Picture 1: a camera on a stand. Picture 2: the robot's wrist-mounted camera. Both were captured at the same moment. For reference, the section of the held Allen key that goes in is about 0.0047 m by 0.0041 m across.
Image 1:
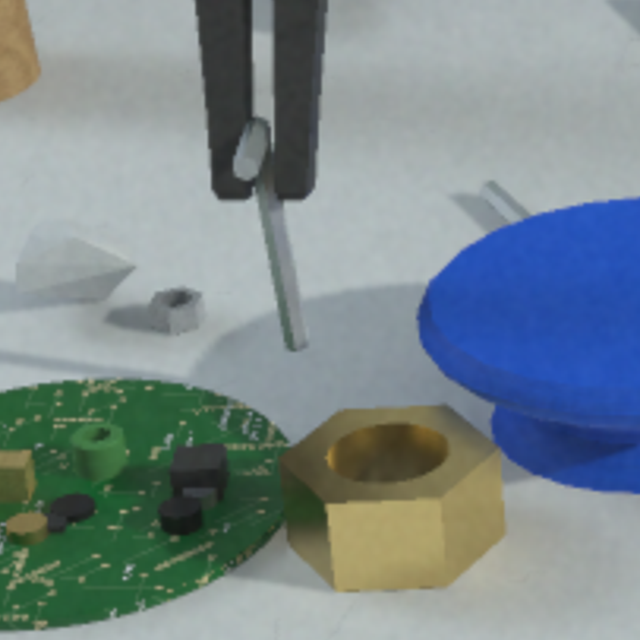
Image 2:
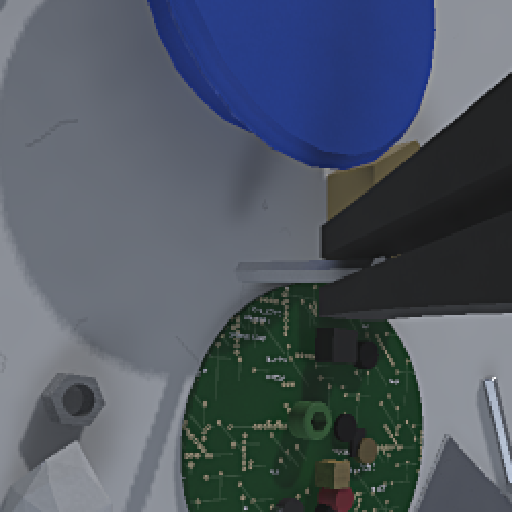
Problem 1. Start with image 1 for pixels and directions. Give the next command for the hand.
Swing the held Allen key's rear end 4.1° to the right, pivoting on its tip. Move the held Allen key 37.7 mm to the left and 19.6 mm toward the viewer. Then push it straight in.
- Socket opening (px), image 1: (96, 434)
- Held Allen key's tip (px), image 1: (297, 347)
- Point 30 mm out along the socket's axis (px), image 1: (74, 281)
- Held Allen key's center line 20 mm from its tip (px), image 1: (279, 247)
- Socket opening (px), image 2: (319, 421)
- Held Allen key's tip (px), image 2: (241, 272)
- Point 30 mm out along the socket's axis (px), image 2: (412, 429)
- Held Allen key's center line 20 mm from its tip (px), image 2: (303, 272)
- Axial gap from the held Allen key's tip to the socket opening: 2.2 mm
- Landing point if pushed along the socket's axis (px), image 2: (235, 273)
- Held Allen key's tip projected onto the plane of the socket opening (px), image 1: (299, 358)
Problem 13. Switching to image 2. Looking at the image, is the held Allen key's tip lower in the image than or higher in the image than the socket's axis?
Higher
